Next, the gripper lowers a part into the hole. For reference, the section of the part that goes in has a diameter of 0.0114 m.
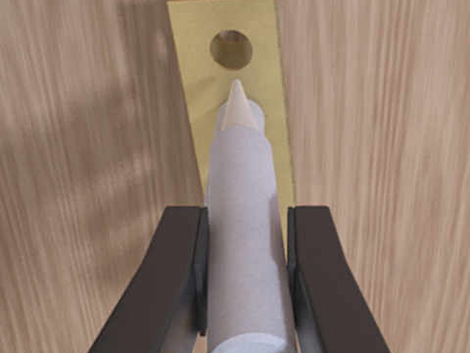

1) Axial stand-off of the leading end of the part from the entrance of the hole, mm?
15.1 mm
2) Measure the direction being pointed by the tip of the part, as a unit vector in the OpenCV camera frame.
[-0.13, -0.58, 0.80]
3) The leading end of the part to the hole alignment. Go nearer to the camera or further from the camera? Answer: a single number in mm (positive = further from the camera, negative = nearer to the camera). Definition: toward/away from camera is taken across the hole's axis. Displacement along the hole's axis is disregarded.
-3.3
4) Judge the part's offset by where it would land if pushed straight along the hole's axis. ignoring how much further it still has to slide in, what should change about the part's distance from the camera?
make it closer
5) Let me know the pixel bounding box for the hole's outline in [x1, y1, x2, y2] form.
[209, 29, 252, 71]
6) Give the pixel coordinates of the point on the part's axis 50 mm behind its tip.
(241,172)
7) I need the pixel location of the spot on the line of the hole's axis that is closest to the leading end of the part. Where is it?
(228,70)
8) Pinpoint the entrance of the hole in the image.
(231,50)
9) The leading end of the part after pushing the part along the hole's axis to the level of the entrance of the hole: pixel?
(238,62)
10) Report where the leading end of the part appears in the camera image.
(236,83)
